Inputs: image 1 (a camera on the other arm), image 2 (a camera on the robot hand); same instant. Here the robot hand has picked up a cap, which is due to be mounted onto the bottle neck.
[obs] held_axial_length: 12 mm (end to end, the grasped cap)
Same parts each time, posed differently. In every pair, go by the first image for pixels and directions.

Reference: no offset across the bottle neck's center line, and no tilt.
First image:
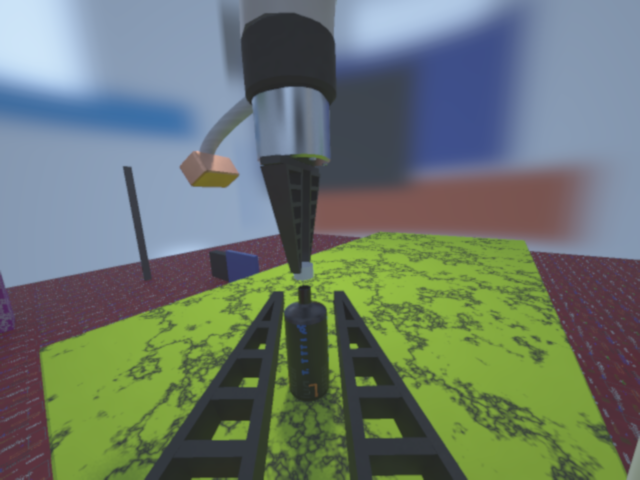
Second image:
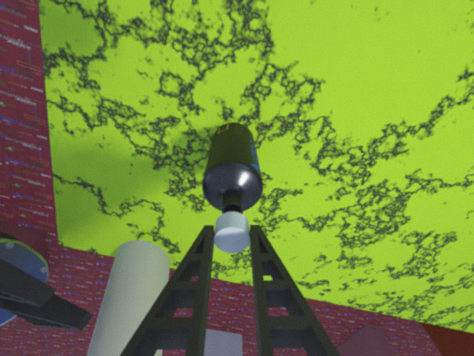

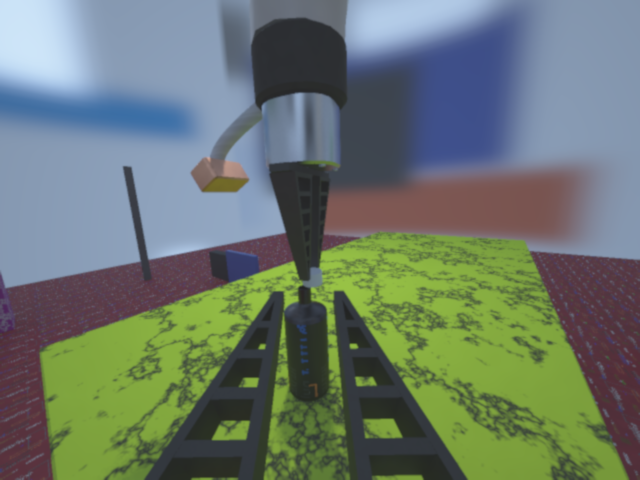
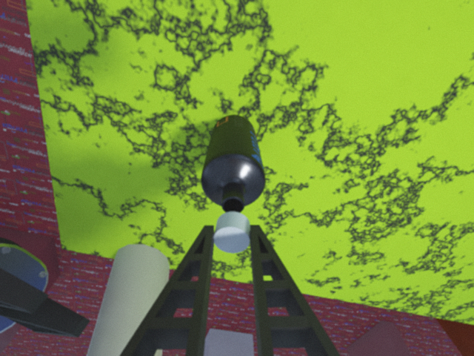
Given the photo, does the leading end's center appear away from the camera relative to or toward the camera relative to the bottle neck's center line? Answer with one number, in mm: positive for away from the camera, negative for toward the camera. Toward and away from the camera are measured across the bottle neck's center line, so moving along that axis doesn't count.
-4
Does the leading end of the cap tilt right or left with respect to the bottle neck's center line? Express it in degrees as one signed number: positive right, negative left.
3
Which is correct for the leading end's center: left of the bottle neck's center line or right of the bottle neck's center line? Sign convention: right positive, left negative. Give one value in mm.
8

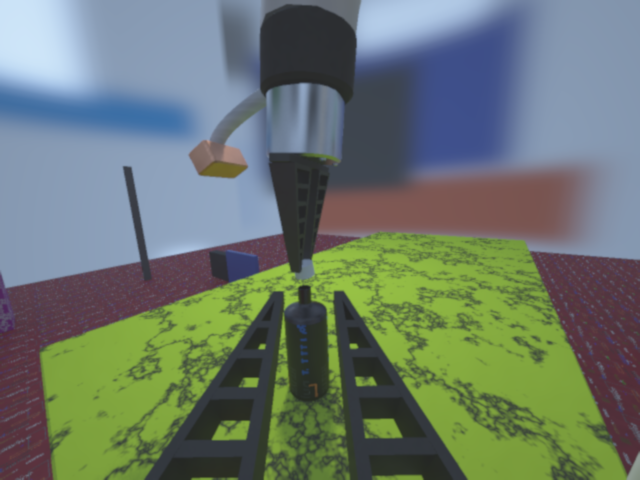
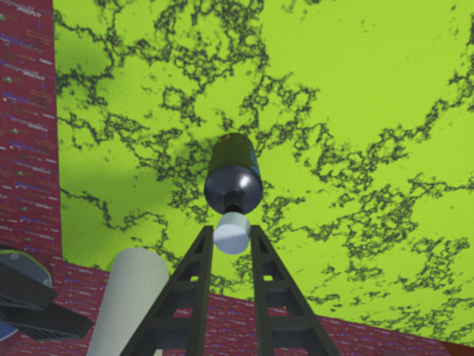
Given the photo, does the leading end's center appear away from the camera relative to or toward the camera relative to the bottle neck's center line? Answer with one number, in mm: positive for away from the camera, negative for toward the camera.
0
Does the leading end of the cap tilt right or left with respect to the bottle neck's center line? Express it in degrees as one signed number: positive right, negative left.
8
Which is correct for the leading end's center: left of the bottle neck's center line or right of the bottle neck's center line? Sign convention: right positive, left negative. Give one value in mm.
2
